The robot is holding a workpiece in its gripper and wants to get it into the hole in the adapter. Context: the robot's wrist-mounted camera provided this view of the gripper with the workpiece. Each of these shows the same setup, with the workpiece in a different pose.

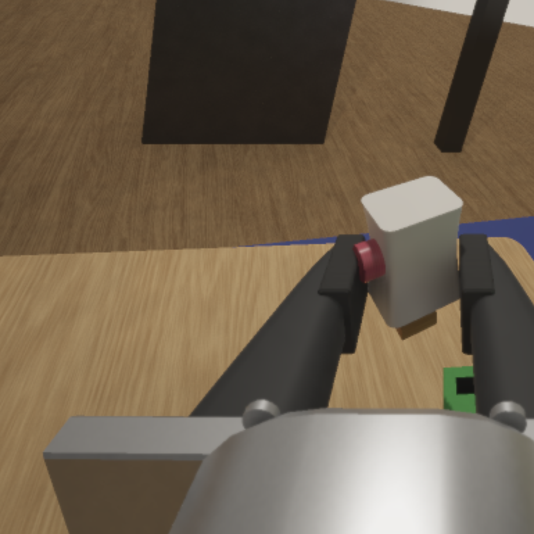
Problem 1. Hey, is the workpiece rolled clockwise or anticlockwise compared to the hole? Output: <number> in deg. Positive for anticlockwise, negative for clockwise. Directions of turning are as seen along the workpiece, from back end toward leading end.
+31
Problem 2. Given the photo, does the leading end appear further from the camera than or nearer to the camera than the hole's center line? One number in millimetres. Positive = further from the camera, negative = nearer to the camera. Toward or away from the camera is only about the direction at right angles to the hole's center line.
-1
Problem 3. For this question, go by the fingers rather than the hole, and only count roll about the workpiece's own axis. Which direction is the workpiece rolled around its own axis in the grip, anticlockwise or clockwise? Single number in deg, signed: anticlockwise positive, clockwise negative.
+31

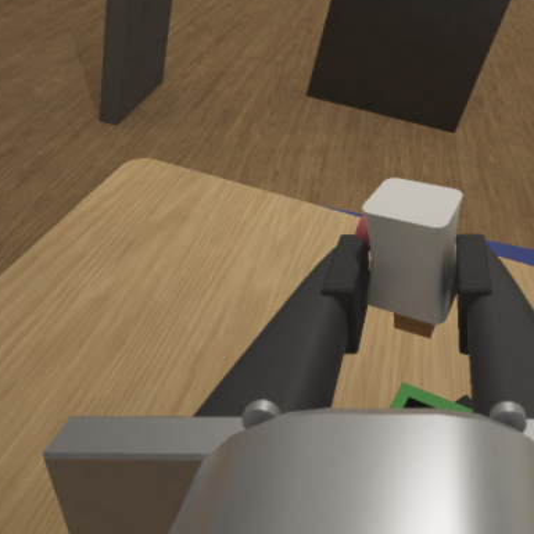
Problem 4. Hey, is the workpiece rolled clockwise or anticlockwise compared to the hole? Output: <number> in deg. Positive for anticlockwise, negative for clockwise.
+4
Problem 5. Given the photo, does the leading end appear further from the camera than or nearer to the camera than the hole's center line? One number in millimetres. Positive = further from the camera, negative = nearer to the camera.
+1
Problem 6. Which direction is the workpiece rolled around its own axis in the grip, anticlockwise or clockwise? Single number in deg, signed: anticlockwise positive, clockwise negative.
-18

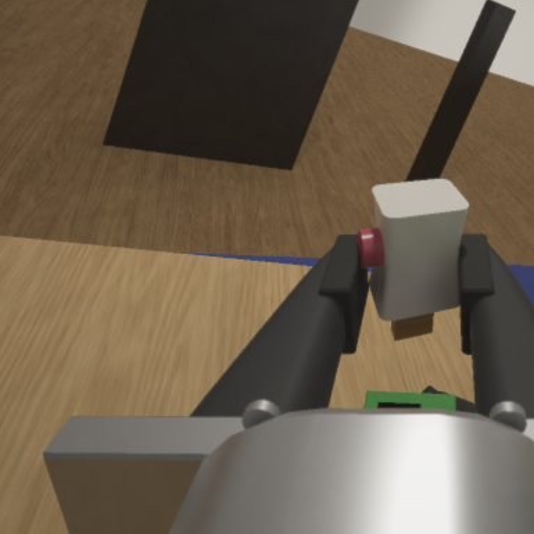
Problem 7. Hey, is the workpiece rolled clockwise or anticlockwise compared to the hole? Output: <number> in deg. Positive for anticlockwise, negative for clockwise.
+21
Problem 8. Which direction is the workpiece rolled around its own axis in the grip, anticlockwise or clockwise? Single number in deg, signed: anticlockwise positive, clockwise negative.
+21

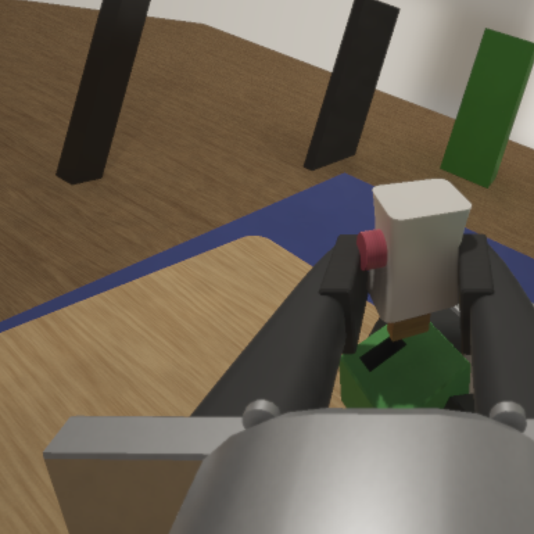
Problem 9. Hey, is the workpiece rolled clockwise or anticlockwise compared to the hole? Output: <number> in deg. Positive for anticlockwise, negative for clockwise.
-16
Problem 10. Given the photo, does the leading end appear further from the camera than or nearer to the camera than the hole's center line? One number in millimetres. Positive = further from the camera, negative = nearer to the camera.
+1
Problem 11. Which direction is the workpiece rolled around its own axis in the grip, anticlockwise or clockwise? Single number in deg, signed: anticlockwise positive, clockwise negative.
+27

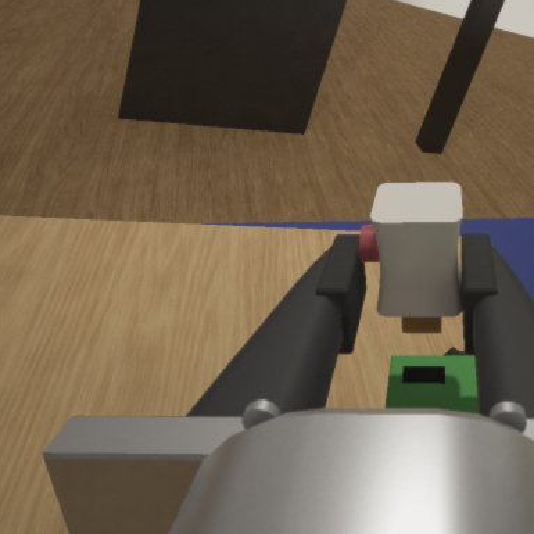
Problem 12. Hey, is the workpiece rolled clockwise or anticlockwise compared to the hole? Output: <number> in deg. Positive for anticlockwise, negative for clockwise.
0
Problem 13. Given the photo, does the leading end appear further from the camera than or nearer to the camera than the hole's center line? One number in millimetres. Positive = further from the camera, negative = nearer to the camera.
0
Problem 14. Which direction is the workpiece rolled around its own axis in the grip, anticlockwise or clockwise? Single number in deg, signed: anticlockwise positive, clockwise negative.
0

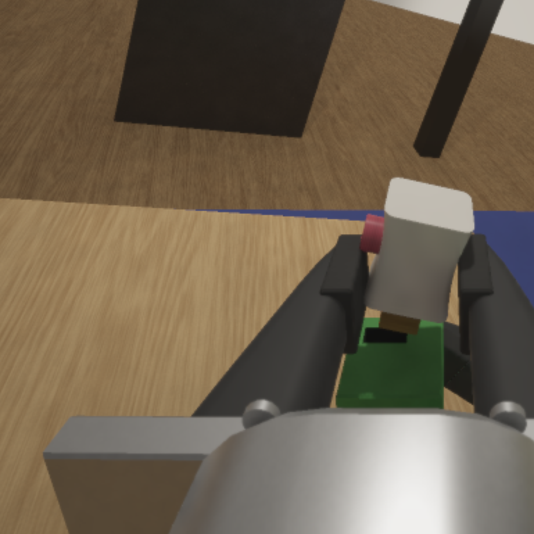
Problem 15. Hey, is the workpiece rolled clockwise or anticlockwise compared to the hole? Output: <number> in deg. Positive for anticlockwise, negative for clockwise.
0
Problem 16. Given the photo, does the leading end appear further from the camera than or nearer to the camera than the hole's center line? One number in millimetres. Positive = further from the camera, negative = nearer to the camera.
-2
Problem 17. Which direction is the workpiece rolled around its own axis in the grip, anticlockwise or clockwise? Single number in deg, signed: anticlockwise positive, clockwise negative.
0
